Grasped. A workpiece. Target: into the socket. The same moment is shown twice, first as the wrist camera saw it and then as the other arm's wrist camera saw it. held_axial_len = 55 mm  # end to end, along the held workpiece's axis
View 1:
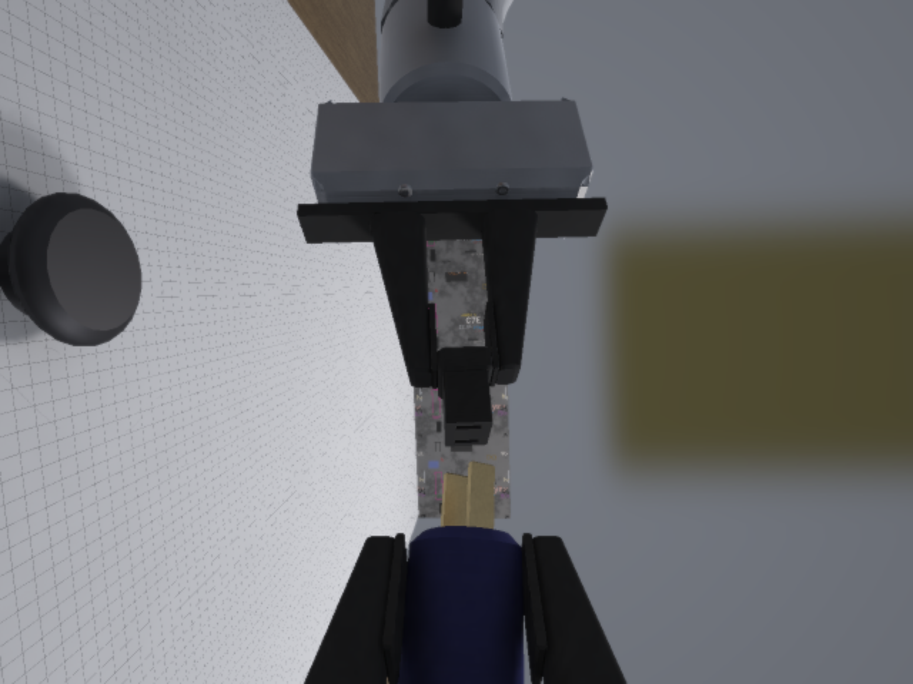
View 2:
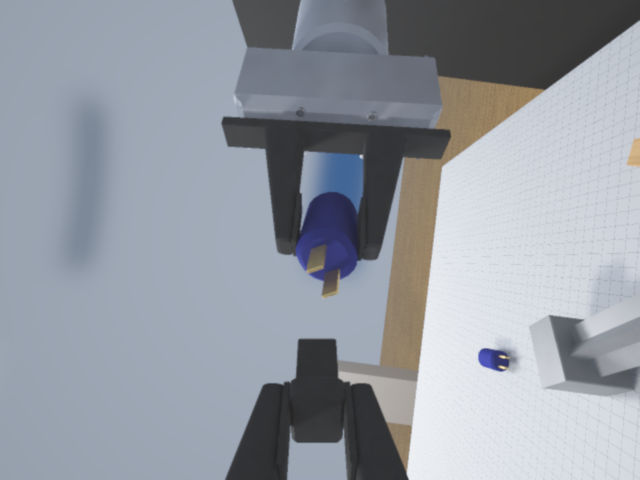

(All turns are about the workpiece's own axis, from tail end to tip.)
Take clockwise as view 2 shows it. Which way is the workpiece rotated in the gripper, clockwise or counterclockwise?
counterclockwise

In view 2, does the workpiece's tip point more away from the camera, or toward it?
toward

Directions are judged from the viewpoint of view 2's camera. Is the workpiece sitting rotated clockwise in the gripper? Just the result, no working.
no

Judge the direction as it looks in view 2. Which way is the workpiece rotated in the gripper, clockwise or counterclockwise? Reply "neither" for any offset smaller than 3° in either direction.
counterclockwise
